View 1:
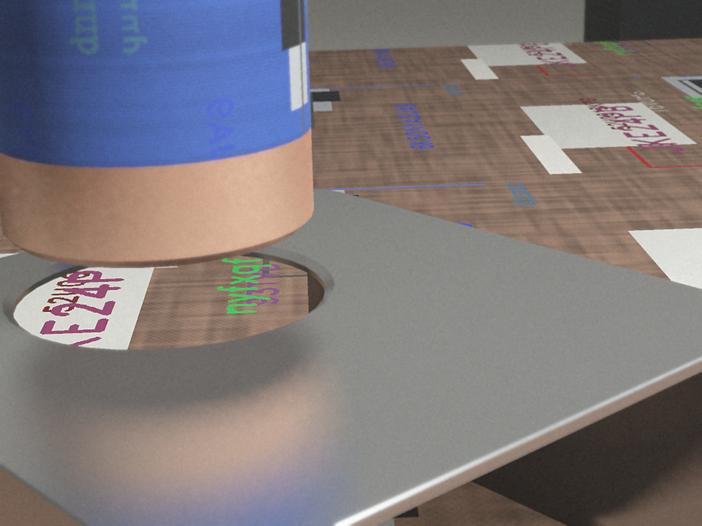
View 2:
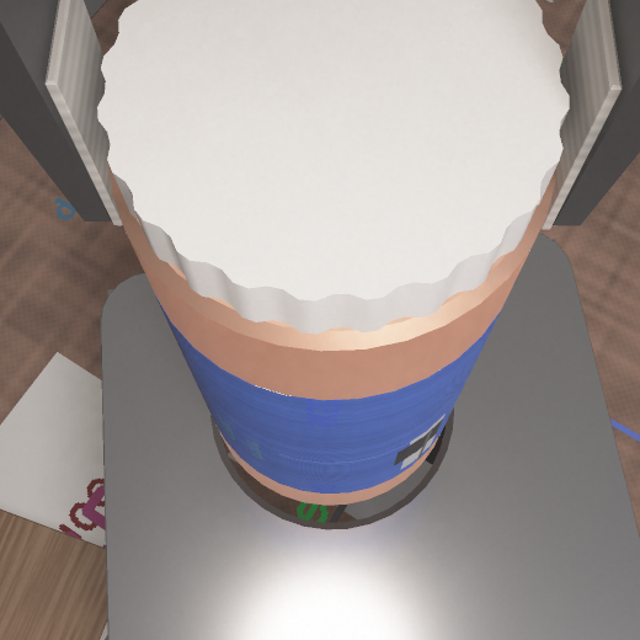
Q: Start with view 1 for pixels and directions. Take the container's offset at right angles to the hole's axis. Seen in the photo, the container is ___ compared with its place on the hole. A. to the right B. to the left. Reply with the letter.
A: B
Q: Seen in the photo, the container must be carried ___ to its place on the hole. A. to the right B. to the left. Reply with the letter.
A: A
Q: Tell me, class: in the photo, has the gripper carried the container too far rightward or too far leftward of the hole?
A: It has carried it too far leftward.
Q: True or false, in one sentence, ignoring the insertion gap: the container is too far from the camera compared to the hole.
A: True, it is too far from the camera.
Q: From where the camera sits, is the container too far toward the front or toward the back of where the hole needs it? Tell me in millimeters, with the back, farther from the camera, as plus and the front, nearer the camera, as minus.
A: +0.9 mm
